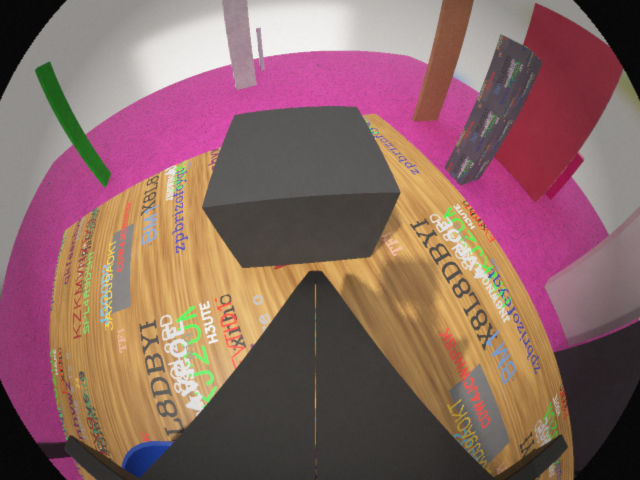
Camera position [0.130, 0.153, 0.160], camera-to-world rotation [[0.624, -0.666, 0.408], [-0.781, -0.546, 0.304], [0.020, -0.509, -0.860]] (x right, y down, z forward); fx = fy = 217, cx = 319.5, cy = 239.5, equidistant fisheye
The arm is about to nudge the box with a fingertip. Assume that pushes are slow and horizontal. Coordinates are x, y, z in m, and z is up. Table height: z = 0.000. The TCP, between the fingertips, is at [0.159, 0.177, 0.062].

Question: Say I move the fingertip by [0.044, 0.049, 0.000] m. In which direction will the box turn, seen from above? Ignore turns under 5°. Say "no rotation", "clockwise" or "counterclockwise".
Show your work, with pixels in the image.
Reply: The push goes from [315, 275] to [300, 180].
In the image, it goes mostly up.
The center of mass is at [299, 180]. Projected to the push's height, it's at [298, 158].
The push's line passes through the center of mass.
Pushing up, through the center of mass, slides it with almost no turn.
Answer: no rotation

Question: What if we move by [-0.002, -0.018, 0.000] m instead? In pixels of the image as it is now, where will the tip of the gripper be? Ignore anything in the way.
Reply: [343, 300]

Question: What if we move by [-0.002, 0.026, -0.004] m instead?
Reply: [276, 251]
